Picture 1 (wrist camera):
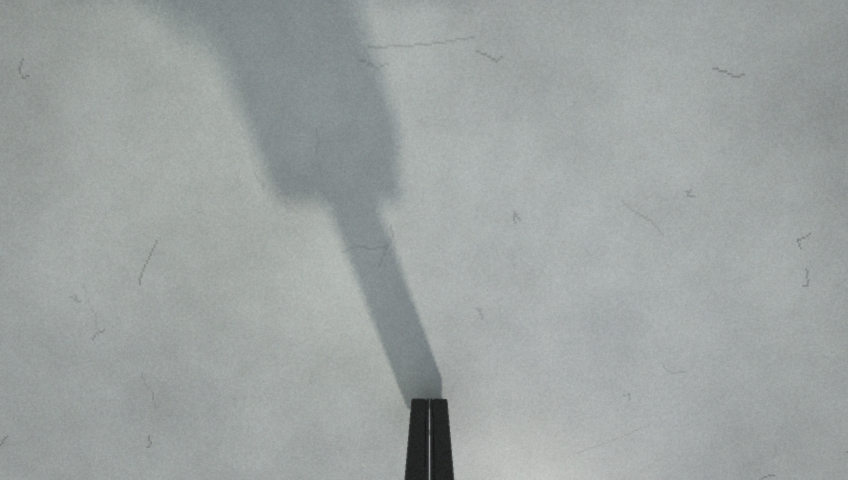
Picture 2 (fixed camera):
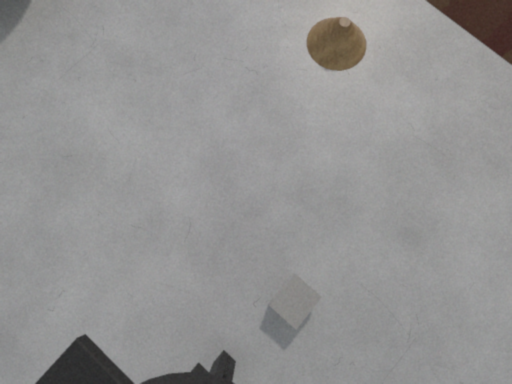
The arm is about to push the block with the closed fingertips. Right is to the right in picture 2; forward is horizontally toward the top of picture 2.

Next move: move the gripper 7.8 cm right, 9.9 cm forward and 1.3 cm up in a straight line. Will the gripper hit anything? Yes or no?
Yes
